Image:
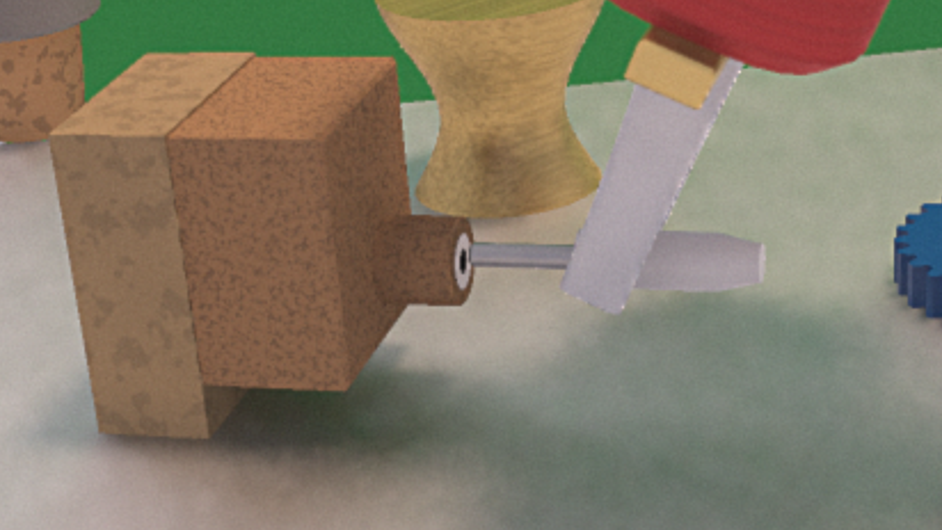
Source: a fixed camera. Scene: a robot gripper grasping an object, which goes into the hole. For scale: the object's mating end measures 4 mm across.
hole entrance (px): [463, 261]
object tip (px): [470, 254]
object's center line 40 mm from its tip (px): [718, 261]
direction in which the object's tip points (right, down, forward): [-0.94, -0.06, 0.34]
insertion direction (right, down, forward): [-0.94, -0.05, 0.34]
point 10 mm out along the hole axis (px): [522, 262]
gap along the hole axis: 1.9 mm
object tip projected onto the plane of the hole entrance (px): [459, 254]
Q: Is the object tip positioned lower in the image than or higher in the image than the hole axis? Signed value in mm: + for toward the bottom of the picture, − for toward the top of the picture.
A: -1.1
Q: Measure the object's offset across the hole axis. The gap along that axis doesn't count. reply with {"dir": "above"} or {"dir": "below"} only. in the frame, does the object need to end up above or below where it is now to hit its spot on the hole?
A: {"dir": "below"}
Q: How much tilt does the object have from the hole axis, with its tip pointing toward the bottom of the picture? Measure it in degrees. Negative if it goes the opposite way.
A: 0
